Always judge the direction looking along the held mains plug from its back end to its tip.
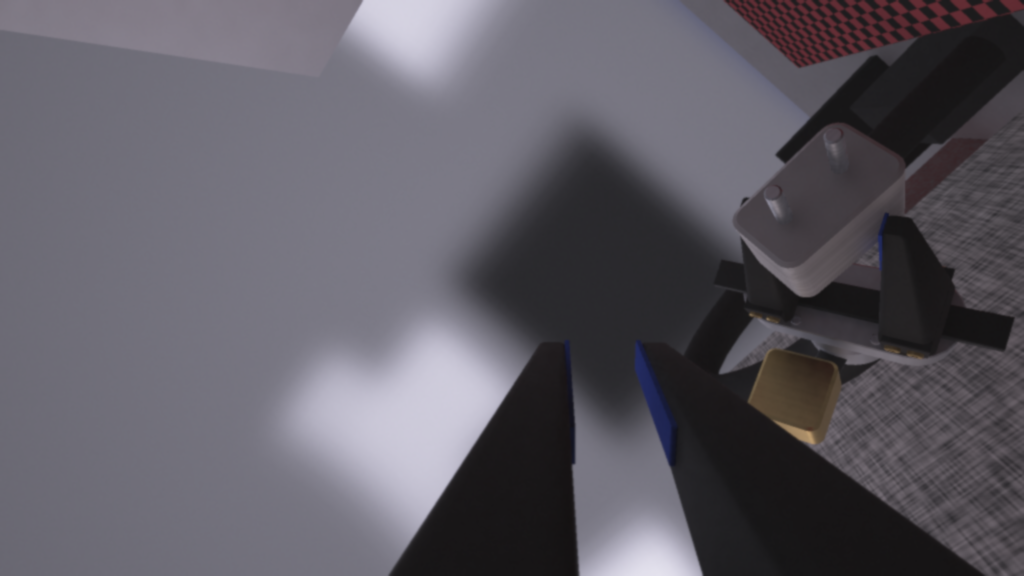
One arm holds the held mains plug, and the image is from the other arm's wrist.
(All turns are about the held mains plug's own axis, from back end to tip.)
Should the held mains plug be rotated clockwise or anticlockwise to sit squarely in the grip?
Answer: Clockwise
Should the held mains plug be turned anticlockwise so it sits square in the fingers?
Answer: No
